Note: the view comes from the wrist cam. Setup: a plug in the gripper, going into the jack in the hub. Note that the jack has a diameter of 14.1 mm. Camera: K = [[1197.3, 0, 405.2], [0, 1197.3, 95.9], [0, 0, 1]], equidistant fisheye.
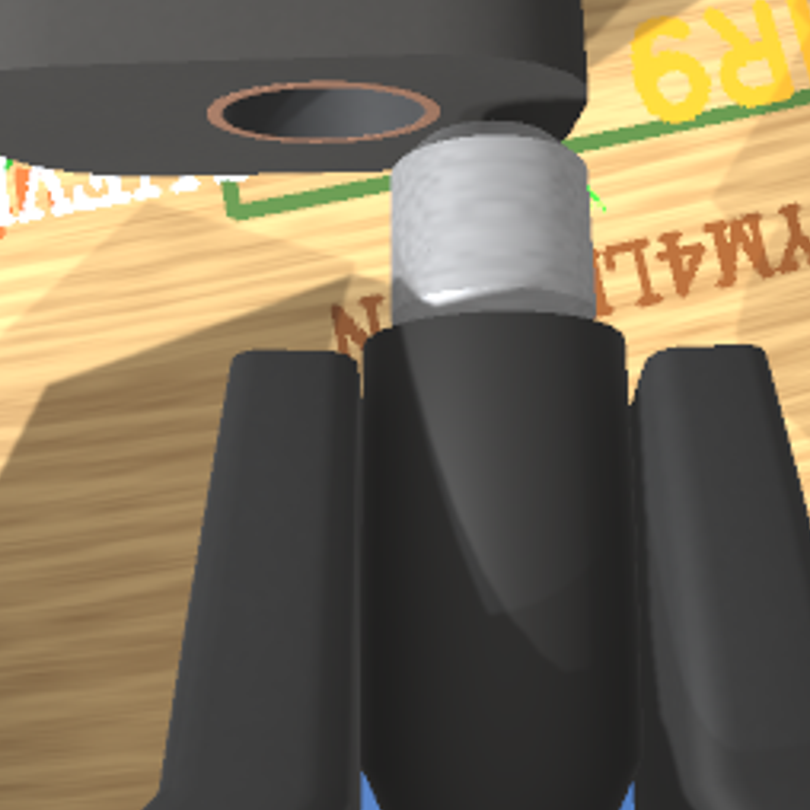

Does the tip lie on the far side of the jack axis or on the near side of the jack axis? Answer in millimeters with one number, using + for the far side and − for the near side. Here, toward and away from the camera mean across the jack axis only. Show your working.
Tip at (488, 150), jack at (323, 114)
Gap along the axis ≈ 2.8 mm
Pushed straight in, it lands at (486, 110)
Its miss has a component of 0.6 px to the far side
Scale that way ≈ 3.72 px/mm
Offset = 0.6 / 3.72 = 0.2 mm
So: 0.2

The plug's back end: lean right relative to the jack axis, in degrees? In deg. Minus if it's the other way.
-2

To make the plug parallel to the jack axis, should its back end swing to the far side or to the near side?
far side
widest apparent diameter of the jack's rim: 204 px
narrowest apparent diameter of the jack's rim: 52 px
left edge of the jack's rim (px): (222, 117)
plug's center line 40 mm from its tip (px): (500, 757)
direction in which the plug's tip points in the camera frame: [0.00, -0.89, 0.45]
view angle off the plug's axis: 66°
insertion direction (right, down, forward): [-0.03, -0.96, 0.27]
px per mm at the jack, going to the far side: 3.8
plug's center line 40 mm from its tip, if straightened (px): (509, 736)
